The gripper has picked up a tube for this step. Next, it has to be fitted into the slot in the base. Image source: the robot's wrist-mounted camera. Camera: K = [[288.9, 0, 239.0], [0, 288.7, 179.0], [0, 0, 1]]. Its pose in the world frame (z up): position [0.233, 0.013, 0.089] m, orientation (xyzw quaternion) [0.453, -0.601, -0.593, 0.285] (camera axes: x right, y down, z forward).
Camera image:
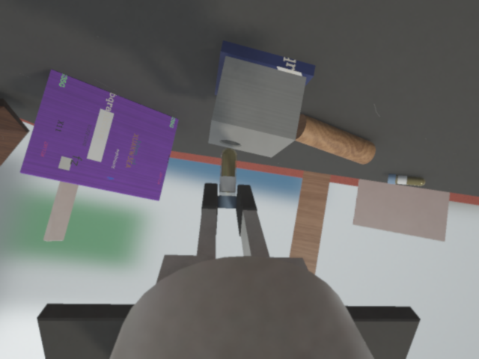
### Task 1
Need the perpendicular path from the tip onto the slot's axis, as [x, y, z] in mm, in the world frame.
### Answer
[-4.5, 2.6, 0.0]
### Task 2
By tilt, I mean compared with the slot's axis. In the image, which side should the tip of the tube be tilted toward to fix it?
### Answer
Right
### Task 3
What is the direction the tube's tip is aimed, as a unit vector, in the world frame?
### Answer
[0.10, 0.12, -0.99]
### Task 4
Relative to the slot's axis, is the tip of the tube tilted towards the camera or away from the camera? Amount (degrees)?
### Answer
1° towards
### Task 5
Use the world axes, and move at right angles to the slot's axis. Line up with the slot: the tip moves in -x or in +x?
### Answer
-x
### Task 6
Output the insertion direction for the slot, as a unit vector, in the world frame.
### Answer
[0.00, 0.00, -1.00]
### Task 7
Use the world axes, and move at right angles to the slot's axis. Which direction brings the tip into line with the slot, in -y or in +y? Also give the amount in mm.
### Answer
2.6 mm +y
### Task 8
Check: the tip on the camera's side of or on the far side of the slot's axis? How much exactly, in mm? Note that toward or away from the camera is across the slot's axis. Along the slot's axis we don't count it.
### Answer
Can't tell exactly from this view: somewhere between 8.0 mm to the camera's side and 4.0 mm to the far side. A closer look or another angle would help.
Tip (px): (229, 148)
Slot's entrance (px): (230, 143)
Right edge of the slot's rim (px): (240, 145)
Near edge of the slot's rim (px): (230, 140)
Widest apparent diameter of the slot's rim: 20 px
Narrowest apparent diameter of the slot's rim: 5 px
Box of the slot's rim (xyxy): [220, 140, 240, 146]
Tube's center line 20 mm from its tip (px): (227, 179)
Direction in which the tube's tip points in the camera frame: [0.04, -0.99, 0.10]
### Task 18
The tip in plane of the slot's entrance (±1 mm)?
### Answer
No
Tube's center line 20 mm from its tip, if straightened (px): (222, 178)
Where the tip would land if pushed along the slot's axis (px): (230, 141)
